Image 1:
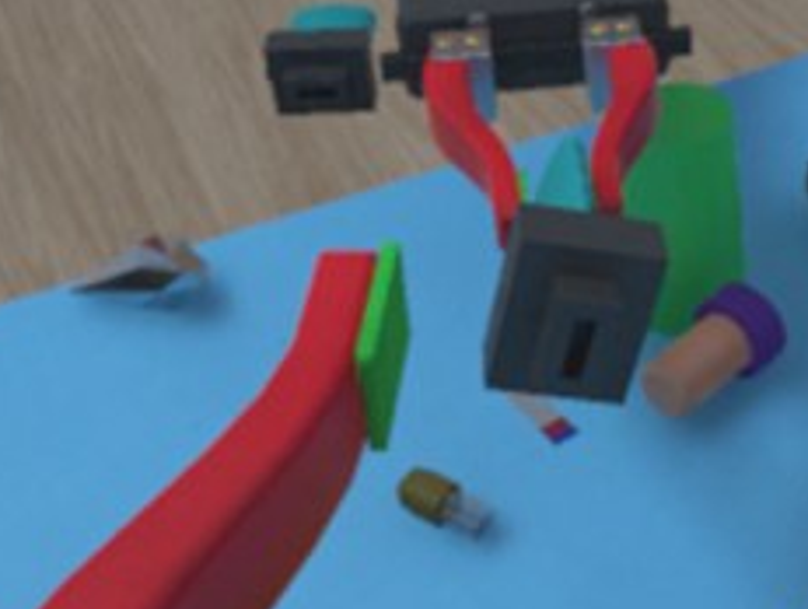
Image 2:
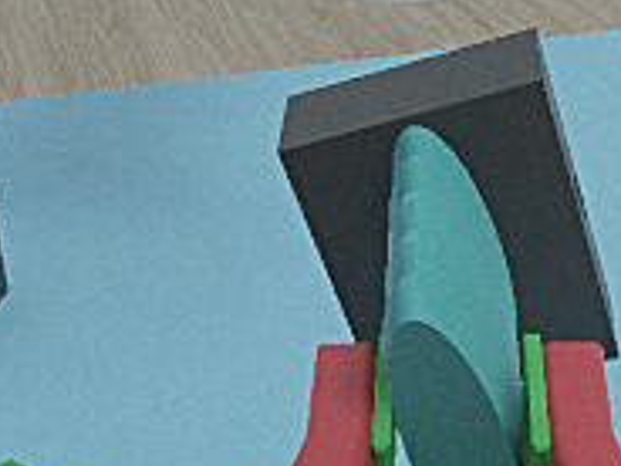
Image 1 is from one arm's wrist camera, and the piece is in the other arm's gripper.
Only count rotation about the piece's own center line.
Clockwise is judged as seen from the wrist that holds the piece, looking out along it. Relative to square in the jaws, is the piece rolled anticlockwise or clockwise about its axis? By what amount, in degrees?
anticlockwise, 17°
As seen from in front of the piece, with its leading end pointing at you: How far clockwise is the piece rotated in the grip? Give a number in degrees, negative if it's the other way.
+17
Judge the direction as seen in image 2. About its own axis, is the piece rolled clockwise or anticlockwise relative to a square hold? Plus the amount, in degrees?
anticlockwise, 17°
